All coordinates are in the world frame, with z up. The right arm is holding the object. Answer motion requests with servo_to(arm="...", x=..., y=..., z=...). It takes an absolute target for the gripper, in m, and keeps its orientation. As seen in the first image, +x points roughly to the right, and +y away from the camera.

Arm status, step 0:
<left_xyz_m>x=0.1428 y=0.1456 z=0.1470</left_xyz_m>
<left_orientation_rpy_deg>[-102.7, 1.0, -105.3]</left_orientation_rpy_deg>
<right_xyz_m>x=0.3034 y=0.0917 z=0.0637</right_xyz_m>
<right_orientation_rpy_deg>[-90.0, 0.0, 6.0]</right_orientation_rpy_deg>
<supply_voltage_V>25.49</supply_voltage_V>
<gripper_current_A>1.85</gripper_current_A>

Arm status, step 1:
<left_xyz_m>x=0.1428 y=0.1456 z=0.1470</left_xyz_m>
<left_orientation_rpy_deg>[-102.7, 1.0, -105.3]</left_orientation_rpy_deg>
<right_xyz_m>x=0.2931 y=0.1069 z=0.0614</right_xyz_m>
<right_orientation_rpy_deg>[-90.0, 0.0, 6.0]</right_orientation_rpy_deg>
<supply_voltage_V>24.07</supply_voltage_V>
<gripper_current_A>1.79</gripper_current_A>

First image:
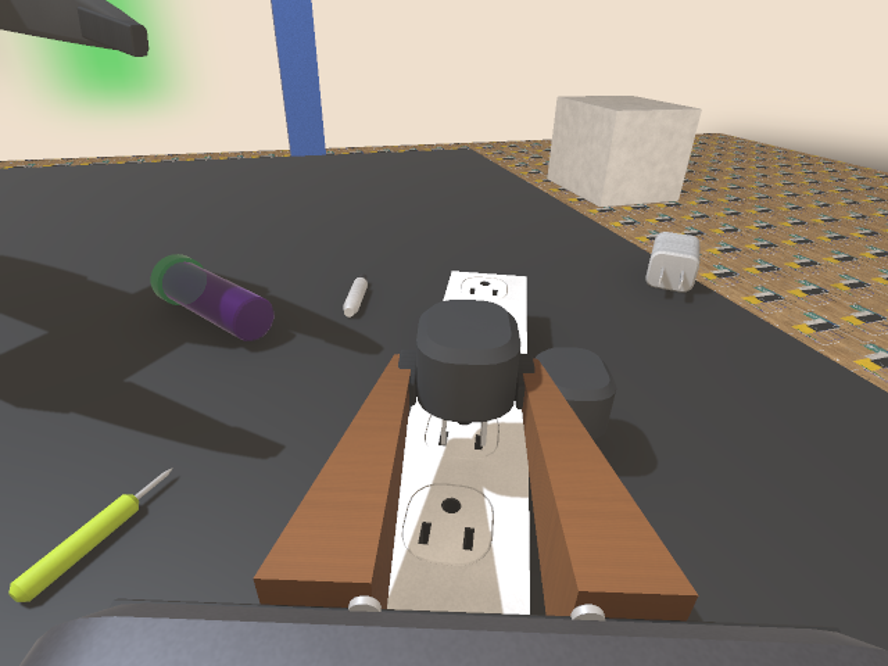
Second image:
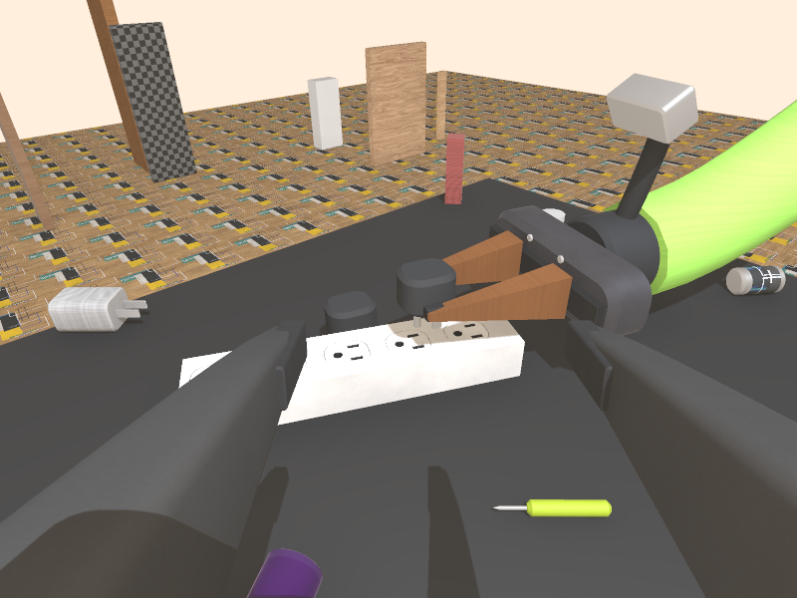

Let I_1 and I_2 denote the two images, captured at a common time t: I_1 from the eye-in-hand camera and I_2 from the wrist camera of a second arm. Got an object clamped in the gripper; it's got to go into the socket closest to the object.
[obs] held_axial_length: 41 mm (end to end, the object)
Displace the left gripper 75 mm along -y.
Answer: servo_to(arm="left", x=0.1428, y=0.0706, z=0.1470)
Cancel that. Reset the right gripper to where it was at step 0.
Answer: servo_to(arm="right", x=0.3034, y=0.0917, z=0.0637)
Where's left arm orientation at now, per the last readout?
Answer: [-102.7, 1.0, -105.3]
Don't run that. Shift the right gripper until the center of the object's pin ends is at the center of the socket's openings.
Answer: servo_to(arm="right", x=0.2921, y=0.1189, z=0.0500)
